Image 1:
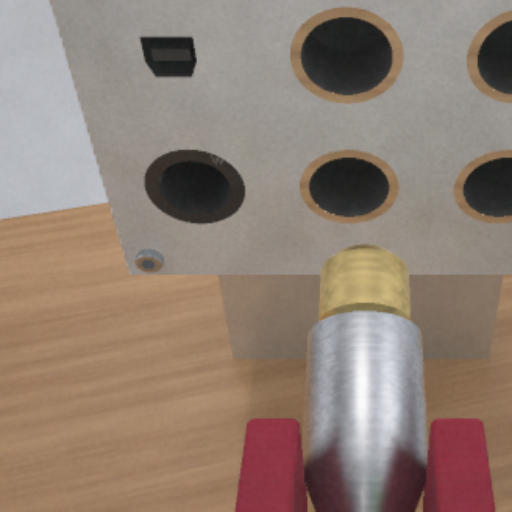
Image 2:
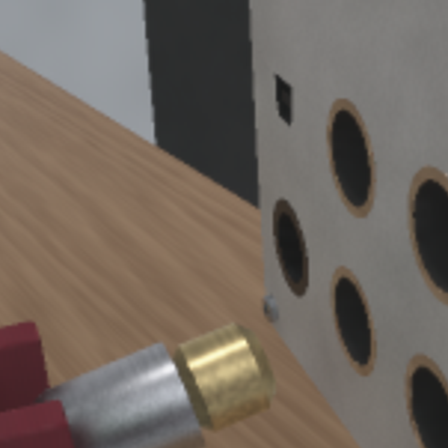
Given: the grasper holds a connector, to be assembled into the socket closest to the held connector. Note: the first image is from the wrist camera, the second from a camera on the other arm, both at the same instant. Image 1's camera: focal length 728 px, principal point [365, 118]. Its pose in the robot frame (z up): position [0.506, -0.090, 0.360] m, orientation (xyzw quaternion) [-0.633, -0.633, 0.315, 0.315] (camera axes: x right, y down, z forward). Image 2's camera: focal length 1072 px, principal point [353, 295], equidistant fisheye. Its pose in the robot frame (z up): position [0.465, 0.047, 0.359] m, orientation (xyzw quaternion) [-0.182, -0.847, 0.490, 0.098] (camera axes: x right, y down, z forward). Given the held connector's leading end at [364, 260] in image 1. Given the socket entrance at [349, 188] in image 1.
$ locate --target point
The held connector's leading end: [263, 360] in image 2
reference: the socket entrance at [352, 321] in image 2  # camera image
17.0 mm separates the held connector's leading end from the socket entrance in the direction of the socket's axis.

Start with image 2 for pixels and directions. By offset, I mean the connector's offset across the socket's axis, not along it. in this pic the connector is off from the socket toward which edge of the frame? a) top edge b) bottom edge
b
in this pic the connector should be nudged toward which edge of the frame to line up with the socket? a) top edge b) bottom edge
a
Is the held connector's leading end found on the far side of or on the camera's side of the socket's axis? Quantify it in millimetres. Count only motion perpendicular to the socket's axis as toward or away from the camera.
Camera's side, 1.7 mm
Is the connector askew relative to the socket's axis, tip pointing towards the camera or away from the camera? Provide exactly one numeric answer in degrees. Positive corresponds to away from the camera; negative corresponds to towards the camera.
-6
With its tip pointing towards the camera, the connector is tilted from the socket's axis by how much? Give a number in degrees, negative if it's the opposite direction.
6
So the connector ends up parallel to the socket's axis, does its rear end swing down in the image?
No
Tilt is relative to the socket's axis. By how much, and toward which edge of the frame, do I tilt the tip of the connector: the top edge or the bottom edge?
9° toward the bottom edge
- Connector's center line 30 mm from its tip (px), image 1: [365, 442]
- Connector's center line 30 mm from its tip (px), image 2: [90, 434]
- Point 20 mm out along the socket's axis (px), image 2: [239, 348]
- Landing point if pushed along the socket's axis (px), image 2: [360, 336]
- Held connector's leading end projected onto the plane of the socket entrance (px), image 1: [364, 192]
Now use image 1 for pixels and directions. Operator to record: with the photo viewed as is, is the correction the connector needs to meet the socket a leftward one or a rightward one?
Leftward
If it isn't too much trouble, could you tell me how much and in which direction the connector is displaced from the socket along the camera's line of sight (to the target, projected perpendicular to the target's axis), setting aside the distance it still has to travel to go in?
1.2 mm away from the camera
